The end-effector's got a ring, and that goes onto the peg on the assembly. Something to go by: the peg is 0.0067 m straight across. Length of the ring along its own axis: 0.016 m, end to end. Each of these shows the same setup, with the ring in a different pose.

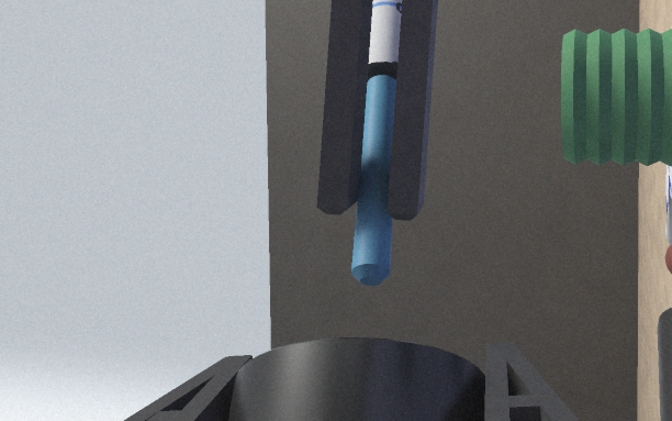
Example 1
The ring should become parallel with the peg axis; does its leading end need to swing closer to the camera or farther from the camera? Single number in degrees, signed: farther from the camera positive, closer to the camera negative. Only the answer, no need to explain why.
0.0
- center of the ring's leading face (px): [363, 386]

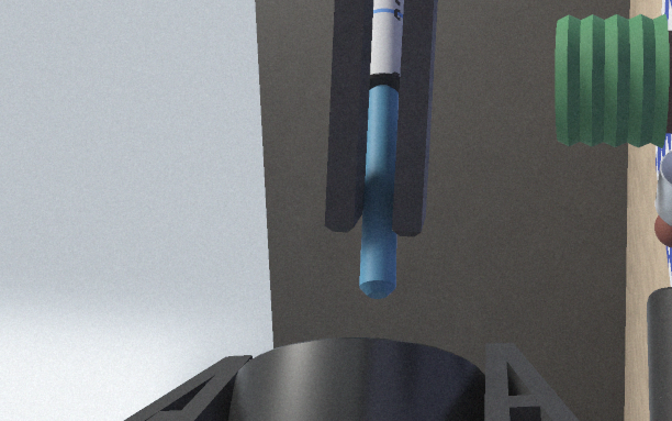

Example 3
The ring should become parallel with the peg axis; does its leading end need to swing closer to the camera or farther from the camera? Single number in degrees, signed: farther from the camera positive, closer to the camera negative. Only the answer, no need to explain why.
-4.8
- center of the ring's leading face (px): [363, 386]

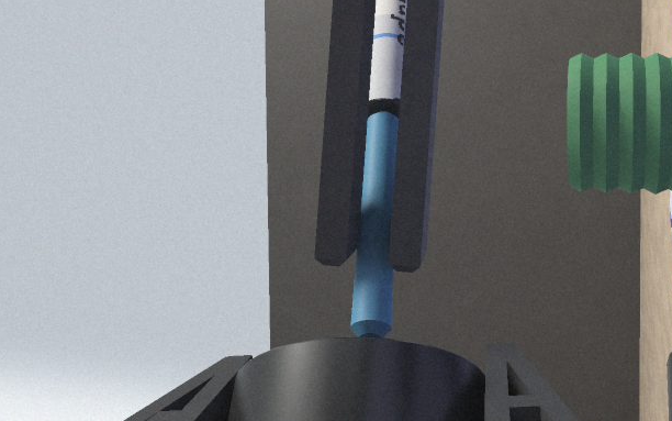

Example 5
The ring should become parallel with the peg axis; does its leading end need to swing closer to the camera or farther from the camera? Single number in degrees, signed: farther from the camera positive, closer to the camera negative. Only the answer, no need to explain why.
0.0
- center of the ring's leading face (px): [363, 386]

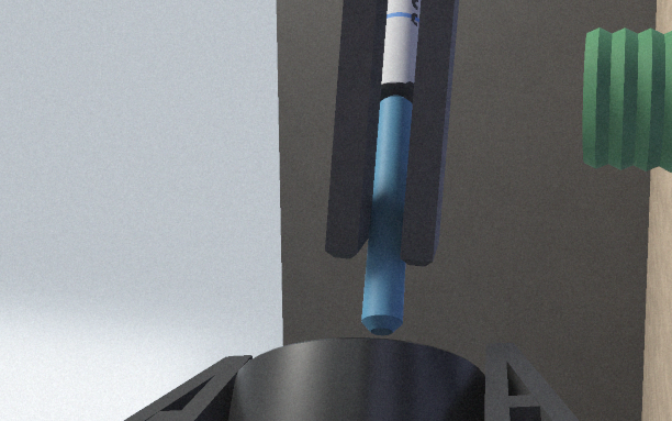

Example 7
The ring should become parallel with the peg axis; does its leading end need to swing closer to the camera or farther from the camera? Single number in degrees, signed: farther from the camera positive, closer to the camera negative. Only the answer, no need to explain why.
-3.7
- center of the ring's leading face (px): [363, 386]
